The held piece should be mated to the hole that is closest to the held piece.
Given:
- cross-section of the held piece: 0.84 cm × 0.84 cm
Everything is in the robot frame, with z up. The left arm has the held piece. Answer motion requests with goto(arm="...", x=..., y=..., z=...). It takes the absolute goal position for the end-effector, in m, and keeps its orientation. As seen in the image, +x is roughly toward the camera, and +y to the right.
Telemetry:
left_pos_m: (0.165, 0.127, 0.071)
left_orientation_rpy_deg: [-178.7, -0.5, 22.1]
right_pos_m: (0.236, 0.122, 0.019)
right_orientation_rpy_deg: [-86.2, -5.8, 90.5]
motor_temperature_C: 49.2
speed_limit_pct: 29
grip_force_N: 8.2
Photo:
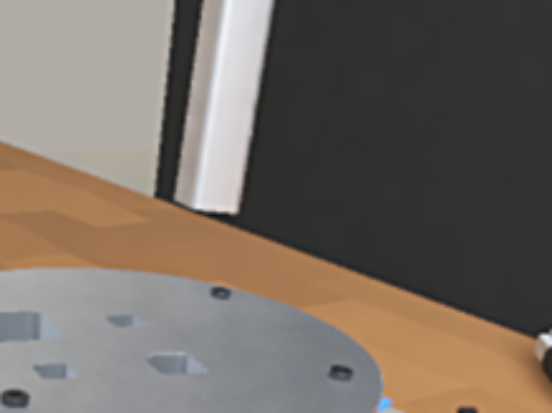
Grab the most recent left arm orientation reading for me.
[-178.7, -0.5, 22.1]

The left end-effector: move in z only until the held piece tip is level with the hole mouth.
goto(arm="left", x=0.165, y=0.127, z=0.044)
